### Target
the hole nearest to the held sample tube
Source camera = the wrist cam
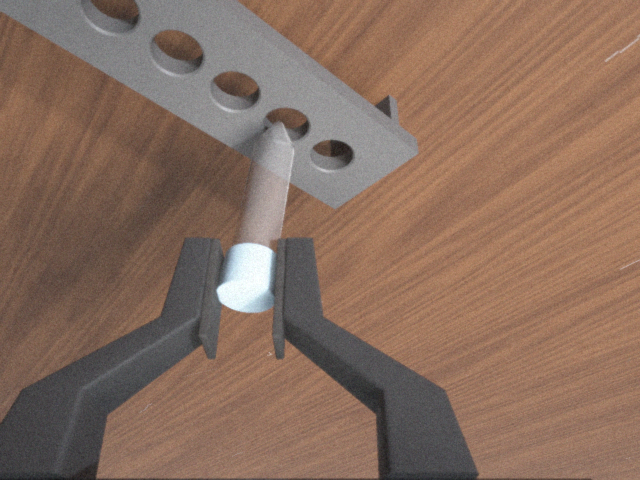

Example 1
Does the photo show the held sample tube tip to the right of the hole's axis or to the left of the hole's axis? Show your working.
Tip at (278, 124), hole at (286, 126)
Gap along the axis ≈ 0.2 mm
Pushed straight in, it lands at (278, 124)
Its miss has a component of 7.5 px to the left
Scale that way ≈ 4.31 px/mm
Offset = 7.5 / 4.31 = 1.7 mm
So: left
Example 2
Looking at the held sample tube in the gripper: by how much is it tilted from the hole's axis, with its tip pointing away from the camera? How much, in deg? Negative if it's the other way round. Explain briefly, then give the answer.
If it were straight, the held sample tube would be seen about 43° from end-on
It's seen about 42° from end-on
Its back end leans 43 - 42 = 1° nearer to the camera, so its tip points further from the camera
So: 1
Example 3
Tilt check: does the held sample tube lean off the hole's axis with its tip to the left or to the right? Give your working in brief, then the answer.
Tip at (278, 124)
30 mm back along its center line: (259, 224)
If it were straight, that would be at (271, 228)
The difference has a component of 12.2 px to the left
At about 4.98 px/mm, that's 12.2 / 4.98 = 2.4 mm
Its back end leans asin(2.4 / 30) = 5° that way, so its tip points to the right
So: right
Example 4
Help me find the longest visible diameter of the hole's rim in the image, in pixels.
46 px
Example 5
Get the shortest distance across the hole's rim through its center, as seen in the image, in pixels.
34 px
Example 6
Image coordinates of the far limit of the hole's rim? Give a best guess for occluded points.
(285, 143)
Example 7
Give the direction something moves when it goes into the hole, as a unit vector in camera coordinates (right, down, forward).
[0.00, -0.82, 0.58]
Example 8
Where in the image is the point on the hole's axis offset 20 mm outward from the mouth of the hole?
(282, 191)
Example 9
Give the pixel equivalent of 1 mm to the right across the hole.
4.3
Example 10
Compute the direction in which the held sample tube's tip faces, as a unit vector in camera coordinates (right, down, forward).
[0.08, -0.80, 0.60]
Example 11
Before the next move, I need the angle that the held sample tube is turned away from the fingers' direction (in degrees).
5 degrees
